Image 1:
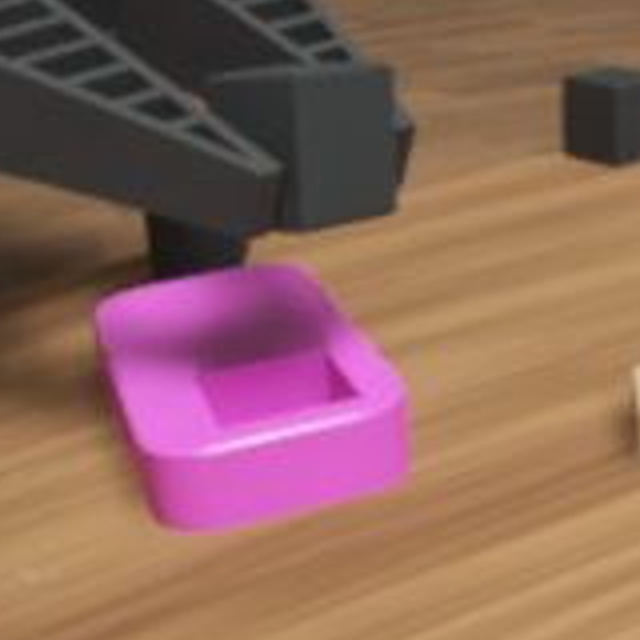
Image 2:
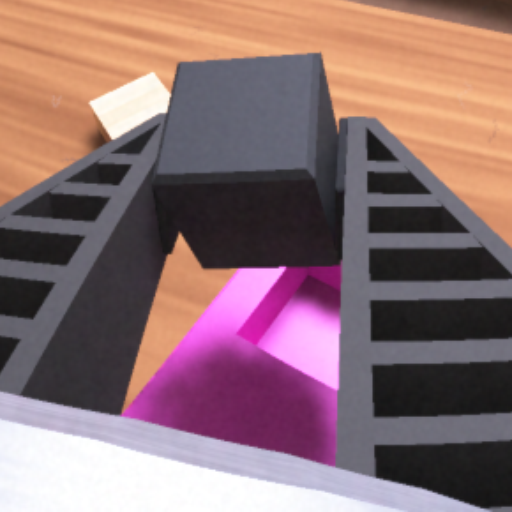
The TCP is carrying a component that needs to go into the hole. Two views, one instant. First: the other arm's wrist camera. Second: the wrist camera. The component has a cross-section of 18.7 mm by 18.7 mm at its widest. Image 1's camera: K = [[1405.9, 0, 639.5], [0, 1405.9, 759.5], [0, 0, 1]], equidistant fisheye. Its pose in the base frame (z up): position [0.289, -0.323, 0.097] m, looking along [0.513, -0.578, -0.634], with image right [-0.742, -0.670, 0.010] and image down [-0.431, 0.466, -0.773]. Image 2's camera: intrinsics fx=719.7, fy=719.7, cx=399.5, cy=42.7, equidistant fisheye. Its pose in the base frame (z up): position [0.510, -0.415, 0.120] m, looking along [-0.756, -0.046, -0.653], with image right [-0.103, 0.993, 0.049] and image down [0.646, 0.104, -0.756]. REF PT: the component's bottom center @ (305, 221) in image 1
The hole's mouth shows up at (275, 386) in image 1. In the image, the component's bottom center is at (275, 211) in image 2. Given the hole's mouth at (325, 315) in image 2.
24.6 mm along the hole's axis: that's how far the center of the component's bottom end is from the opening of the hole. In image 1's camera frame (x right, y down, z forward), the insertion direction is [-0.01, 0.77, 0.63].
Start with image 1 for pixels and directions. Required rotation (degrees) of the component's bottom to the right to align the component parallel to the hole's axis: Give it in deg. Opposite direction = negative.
2.0
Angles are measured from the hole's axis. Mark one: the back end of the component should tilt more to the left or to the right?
left
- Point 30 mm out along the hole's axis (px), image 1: (253, 194)
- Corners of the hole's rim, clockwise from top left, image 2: (304, 242), (412, 294), (349, 396), (235, 333)
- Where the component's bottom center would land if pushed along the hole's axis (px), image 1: (321, 376)
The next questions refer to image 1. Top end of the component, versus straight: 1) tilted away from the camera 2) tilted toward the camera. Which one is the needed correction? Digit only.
2
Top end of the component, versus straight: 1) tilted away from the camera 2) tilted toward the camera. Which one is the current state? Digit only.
1
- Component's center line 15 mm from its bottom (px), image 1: (300, 118)
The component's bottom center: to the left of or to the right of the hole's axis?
Right
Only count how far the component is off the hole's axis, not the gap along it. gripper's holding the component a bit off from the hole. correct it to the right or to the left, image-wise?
to the left
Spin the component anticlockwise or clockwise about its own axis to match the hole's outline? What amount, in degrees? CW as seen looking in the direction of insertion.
29.5° clockwise
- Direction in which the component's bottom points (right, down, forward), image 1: [-0.01, 0.86, 0.52]
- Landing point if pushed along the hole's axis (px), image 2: (288, 296)
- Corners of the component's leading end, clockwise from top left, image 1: (221, 228), (308, 209), (390, 215), (302, 234)
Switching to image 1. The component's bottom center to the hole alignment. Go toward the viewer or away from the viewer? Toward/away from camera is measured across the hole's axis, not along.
Toward
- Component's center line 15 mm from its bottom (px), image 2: (251, 148)
